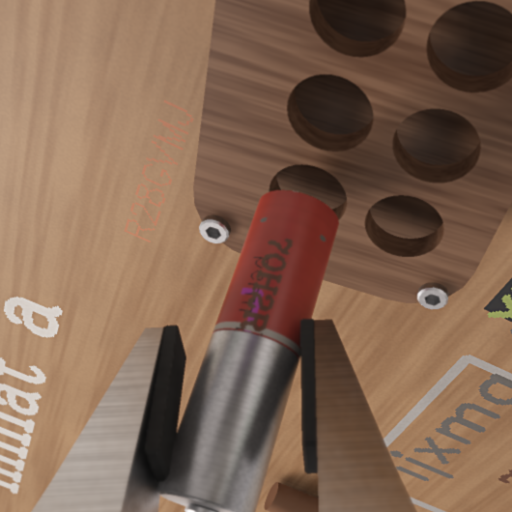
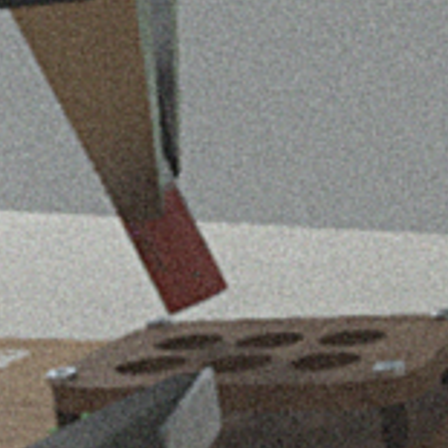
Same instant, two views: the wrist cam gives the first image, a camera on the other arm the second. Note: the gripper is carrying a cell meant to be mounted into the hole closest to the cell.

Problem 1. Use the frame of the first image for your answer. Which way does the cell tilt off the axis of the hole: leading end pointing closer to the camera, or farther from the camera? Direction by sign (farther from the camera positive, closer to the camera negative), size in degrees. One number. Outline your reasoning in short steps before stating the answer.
If it were straight, the cell would be seen about 41° from end-on
It's seen about 61° from end-on
Its back end leans 61 - 41 = 20° farther from the camera, so its leading end points closer to the camera
So: -20
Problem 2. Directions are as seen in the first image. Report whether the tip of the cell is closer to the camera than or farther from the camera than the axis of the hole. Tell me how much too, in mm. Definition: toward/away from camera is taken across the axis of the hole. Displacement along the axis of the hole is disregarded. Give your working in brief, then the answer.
The first image: leading end at (299, 212), hole at (307, 197)
The second image: leading end at (199, 302), hole at (189, 342)
Let g be the gap along the axis, d the offset away from the first image's camera, and s the offset to the right in the first image
s ≈ -0.5 mm
In the first image it looks 2.8 mm out along the axis: 0.64 g + 0.77 d = 2.8
In the second image it looks 8.2 mm out along the axis: 0.98 g + 0.11 d - 0.19 s = 8.2
Solving: g = 8.7 mm, d = -3.6 mm
So: closer, 3.6 mm
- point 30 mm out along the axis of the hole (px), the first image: (265, 314)
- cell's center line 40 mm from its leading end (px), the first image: (226, 438)
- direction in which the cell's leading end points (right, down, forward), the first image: [0.24, -0.86, 0.45]
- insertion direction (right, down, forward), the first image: [0.18, -0.65, 0.73]
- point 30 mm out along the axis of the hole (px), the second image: (170, 206)
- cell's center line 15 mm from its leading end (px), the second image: (167, 240)
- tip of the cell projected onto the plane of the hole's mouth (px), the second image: (204, 341)
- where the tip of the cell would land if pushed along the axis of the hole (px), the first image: (310, 182)
